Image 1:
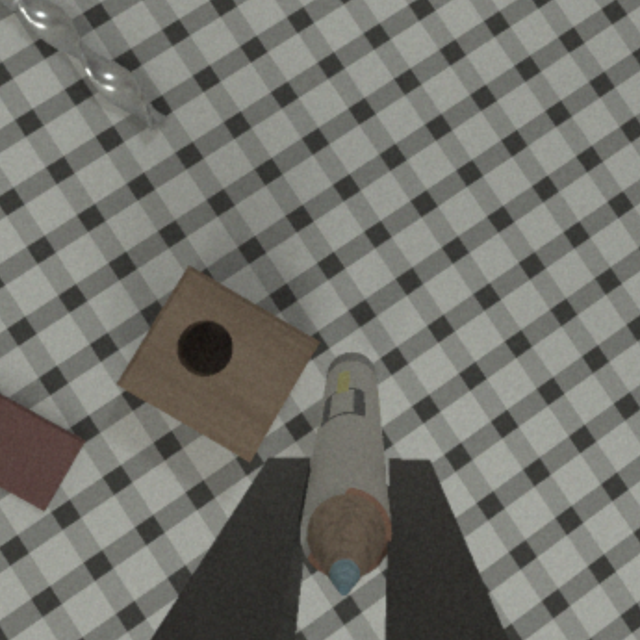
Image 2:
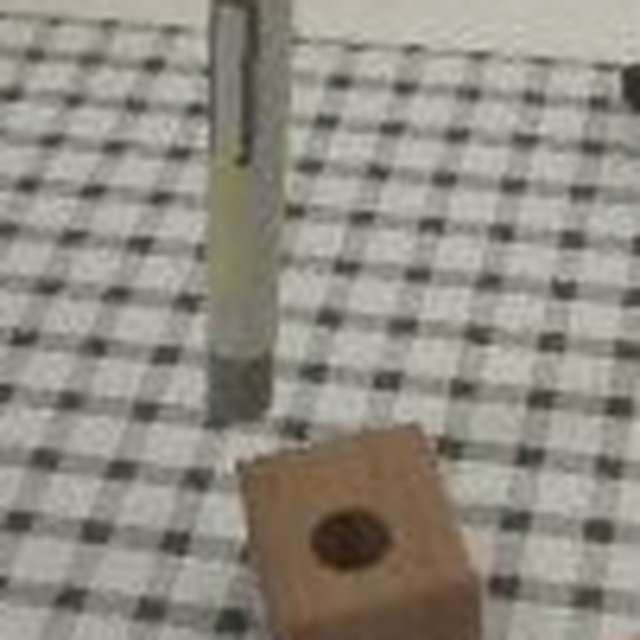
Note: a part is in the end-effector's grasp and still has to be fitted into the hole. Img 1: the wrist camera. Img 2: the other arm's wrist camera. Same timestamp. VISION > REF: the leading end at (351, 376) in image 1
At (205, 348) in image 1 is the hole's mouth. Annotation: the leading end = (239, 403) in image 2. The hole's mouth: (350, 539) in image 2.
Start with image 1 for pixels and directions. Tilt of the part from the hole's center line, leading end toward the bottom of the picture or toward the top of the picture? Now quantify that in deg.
up, 7°
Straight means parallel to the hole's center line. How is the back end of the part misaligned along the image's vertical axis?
Tilted down
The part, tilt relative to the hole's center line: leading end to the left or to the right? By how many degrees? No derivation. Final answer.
right, 4°
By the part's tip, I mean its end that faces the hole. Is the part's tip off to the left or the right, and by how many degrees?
The right, 4°
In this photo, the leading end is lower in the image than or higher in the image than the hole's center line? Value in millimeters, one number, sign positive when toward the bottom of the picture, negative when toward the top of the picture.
+6.1
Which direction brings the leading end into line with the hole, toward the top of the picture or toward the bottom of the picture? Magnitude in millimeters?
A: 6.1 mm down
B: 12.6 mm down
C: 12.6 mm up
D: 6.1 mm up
D
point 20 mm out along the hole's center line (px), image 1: (200, 348)
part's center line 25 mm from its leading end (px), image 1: (351, 395)
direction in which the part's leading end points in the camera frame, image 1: [-0.03, 0.03, 1.00]
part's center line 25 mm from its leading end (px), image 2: (243, 282)
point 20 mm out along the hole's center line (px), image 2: (340, 448)
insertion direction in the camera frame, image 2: [0.05, 0.67, 0.74]
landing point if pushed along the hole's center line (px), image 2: (239, 406)
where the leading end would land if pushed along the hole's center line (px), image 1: (351, 376)
